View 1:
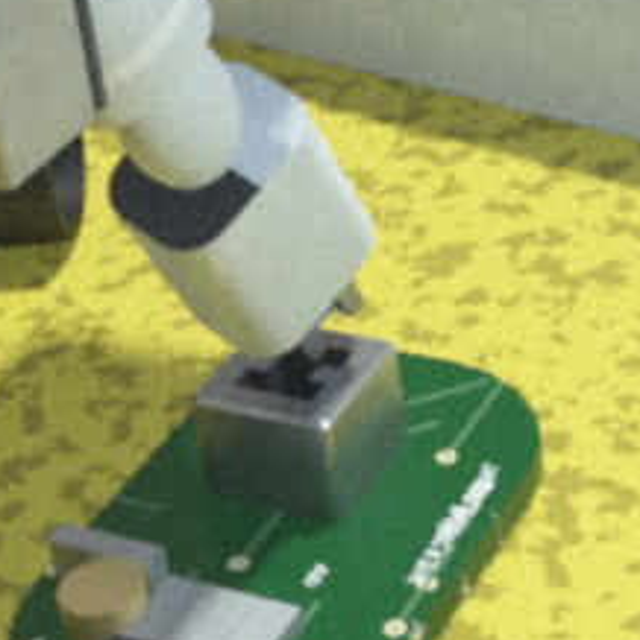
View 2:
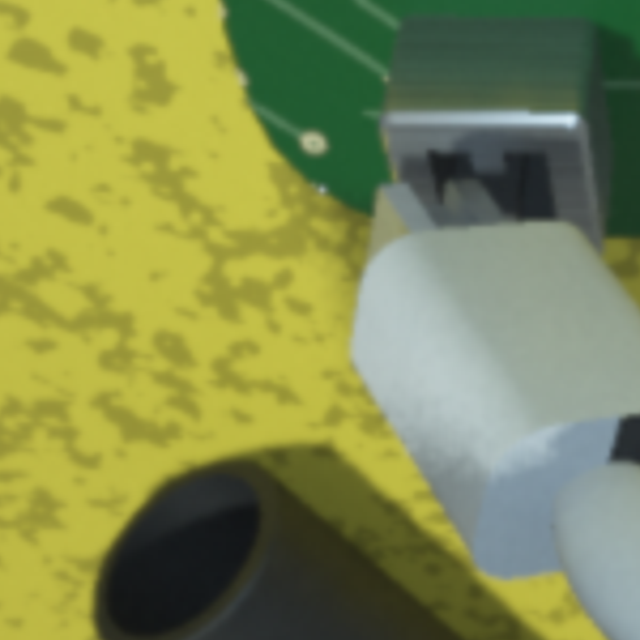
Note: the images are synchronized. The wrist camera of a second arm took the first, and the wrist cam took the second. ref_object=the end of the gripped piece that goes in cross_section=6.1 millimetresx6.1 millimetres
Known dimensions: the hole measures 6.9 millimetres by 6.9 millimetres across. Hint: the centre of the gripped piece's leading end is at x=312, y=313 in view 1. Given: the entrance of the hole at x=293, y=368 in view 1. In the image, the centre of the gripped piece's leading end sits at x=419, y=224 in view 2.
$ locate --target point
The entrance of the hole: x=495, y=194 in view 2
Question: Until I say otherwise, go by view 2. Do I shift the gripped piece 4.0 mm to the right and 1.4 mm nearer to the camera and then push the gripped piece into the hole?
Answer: No. Tilt the gripped piece's rear end 28.5° to the left and 12.5° further from the camera, pivoting on its leading end. Twist it 20.0° anticlockwise, as seen from its rear end. Then make that move, and slide it straight in.
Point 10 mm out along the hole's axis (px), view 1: x=275, y=254
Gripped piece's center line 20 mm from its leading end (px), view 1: x=226, y=185
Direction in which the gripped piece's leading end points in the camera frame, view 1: [0.31, 0.56, 0.77]
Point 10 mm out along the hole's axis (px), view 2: x=476, y=320
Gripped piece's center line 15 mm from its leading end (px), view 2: x=527, y=383
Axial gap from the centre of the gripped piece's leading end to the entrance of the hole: 2.1 mm
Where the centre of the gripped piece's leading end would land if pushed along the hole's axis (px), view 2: x=423, y=198
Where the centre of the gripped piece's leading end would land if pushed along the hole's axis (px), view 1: x=316, y=337
